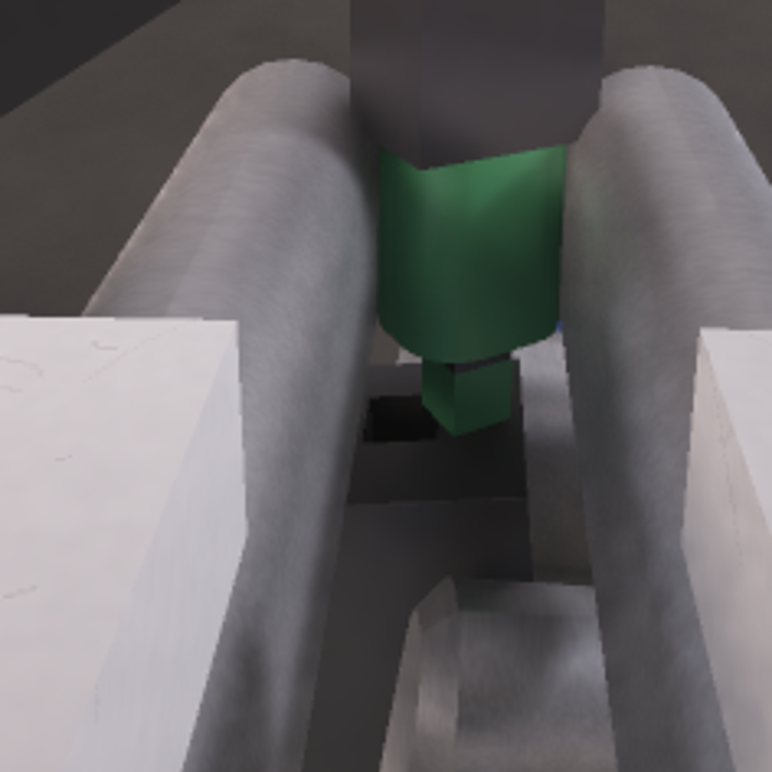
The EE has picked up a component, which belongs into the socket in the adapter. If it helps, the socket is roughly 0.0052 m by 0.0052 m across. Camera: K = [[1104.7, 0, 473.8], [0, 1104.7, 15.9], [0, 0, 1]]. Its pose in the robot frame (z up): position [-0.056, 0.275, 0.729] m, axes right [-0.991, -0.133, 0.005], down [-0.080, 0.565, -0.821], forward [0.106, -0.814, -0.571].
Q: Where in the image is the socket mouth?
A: [401, 417]

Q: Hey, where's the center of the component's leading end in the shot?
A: [465, 412]

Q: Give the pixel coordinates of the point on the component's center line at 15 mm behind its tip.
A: [470, 212]

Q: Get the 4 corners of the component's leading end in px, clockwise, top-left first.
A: [421, 405], [476, 388], [510, 419], [453, 438]

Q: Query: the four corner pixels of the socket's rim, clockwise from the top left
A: [368, 397], [439, 393], [436, 439], [361, 443]

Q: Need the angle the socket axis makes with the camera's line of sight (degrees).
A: 54

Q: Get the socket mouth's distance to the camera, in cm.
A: 8.4 cm

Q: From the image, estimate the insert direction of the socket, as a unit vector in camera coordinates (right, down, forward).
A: [0.06, 0.96, 0.29]

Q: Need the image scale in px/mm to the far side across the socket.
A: 8.8

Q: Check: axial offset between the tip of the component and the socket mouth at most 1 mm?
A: yes

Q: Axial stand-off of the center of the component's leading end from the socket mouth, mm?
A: 0 mm

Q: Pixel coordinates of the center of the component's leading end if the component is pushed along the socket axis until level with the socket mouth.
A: [465, 417]

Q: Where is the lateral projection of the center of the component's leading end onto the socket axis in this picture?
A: [401, 413]

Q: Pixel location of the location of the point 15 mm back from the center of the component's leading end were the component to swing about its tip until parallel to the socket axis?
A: [451, 220]

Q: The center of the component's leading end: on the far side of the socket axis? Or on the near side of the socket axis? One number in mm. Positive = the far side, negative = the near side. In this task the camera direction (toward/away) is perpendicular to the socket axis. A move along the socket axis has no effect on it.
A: -1

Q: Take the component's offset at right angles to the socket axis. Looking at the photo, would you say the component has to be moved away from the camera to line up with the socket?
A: Yes

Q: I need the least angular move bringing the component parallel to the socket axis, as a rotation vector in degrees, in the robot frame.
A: [-5, 4, 2]

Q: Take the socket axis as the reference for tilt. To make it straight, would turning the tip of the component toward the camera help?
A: No

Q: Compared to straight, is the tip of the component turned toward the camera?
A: Yes

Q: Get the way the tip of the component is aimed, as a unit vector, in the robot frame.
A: [-0.03, 0.38, -0.92]

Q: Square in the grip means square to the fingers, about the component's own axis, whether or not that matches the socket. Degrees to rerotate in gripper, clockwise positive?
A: +31°

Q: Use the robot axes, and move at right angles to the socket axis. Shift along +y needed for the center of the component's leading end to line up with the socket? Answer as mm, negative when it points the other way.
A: 0

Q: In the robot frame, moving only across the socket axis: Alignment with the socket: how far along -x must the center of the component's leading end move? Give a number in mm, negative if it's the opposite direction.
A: -5

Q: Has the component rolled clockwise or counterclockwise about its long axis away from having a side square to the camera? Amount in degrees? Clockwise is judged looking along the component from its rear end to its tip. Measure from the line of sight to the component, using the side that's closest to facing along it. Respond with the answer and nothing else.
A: 31° counterclockwise

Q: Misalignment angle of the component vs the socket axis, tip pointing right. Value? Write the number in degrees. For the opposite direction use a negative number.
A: -5

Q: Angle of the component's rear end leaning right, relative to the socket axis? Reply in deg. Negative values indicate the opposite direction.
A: 5

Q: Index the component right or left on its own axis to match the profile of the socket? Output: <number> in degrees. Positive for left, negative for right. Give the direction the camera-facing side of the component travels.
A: 31

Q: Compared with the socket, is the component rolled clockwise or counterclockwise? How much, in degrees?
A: 31° counterclockwise
